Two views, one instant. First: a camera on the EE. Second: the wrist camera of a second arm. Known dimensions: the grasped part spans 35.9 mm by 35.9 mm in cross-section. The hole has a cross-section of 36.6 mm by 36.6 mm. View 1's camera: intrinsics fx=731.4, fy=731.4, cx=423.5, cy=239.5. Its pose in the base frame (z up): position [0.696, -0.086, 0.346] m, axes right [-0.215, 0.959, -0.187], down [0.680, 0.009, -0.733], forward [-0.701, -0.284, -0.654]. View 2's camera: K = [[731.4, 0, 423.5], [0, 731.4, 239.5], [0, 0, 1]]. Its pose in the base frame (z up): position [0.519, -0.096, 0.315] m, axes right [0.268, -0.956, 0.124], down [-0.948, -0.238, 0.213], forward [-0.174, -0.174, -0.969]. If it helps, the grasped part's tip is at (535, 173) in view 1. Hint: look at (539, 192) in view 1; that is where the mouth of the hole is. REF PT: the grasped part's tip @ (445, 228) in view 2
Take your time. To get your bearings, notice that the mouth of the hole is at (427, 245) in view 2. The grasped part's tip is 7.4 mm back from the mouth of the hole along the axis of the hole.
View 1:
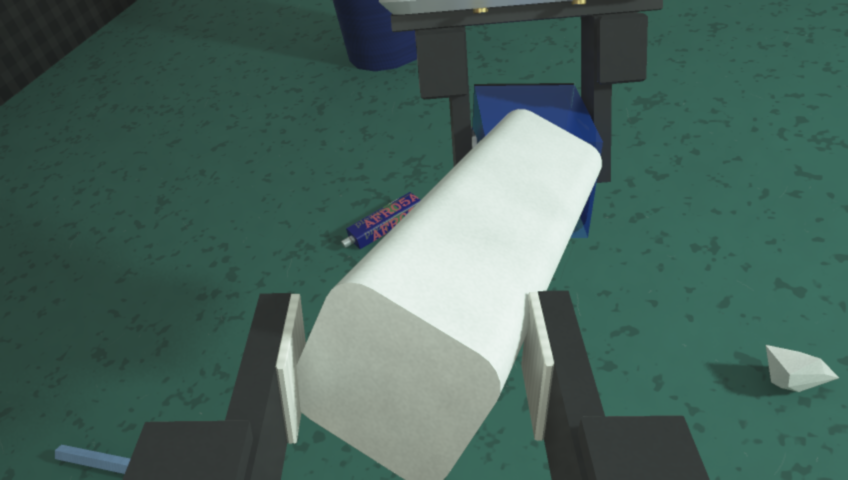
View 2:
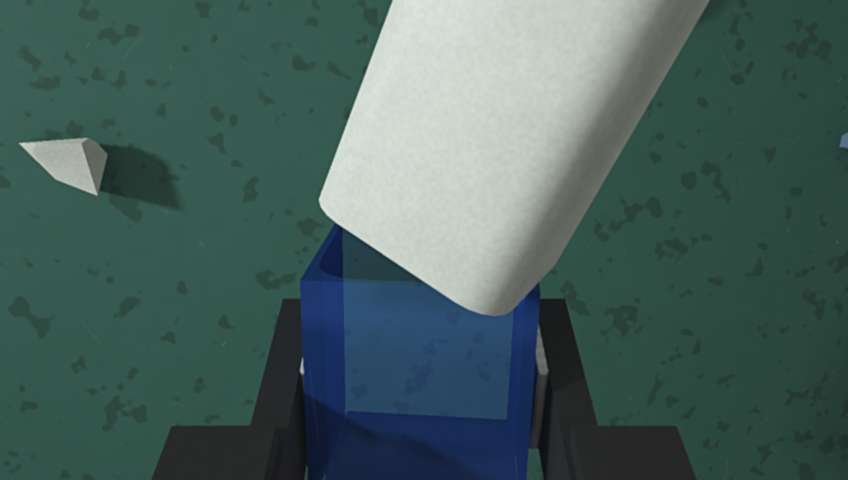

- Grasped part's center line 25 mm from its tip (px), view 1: (517, 199)
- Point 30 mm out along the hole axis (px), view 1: (554, 241)
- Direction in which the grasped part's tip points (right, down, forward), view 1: [0.35, -0.39, 0.85]
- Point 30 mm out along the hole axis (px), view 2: (430, 84)
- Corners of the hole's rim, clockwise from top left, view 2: (347, 213), (519, 220), (530, 286), (310, 277)
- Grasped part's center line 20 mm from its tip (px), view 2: (494, 125)
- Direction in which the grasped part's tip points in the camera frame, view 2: [-0.37, 0.80, 0.47]
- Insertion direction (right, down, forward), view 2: [-0.02, 0.95, 0.32]
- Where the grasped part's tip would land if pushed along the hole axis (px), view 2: (444, 269)
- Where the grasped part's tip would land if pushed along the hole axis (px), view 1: (531, 162)
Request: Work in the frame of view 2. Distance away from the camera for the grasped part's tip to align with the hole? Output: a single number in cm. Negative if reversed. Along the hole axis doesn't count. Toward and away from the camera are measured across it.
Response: +1.22
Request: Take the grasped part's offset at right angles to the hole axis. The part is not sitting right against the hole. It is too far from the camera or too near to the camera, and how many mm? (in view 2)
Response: Too near to the camera, by 12.2 mm.
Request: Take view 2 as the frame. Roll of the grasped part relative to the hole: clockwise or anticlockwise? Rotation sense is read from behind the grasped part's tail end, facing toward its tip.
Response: Clockwise
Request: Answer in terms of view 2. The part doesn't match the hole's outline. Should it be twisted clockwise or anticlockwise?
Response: anticlockwise
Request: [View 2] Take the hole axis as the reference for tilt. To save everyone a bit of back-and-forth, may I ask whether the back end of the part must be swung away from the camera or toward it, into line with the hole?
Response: Away
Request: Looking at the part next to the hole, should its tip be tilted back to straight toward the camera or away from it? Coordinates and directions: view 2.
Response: Its tip should be tilted back toward the camera.
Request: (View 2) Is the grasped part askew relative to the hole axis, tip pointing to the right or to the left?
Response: Left
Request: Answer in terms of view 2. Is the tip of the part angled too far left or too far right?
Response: Too far left
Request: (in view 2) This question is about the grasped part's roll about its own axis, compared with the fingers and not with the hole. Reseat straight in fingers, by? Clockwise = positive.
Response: -24.4°
